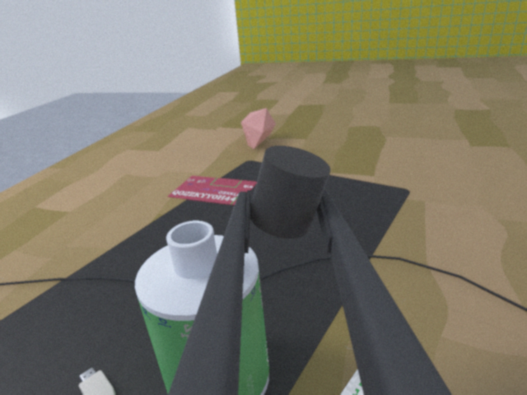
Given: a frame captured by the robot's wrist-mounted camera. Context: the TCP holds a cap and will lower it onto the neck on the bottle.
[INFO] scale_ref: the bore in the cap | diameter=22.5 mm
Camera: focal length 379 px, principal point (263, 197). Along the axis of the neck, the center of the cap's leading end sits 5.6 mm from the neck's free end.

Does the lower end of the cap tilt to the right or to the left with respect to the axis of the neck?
left

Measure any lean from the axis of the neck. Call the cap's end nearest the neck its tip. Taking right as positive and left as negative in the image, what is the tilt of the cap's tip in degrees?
-17.7°

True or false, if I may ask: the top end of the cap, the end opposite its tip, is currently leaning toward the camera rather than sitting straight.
True

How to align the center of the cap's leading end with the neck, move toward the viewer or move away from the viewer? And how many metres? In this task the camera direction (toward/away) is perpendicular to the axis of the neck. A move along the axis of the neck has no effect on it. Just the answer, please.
away, 0.0086 m

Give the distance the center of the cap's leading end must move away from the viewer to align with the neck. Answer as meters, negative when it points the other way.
0.0086

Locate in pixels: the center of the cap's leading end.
(279, 219)

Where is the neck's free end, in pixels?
(189, 232)

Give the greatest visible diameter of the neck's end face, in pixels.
45 px

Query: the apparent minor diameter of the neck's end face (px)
24 px

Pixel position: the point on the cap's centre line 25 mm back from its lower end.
(295, 168)

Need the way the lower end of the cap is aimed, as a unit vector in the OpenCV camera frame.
[-0.24, 0.84, 0.48]

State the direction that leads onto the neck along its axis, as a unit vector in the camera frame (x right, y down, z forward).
[0.08, 0.88, 0.48]

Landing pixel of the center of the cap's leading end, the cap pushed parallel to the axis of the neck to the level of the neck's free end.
(279, 230)

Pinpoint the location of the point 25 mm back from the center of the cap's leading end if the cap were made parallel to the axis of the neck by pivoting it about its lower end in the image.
(275, 166)

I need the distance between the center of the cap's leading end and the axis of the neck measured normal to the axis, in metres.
0.0404 m

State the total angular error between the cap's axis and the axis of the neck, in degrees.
18.2°
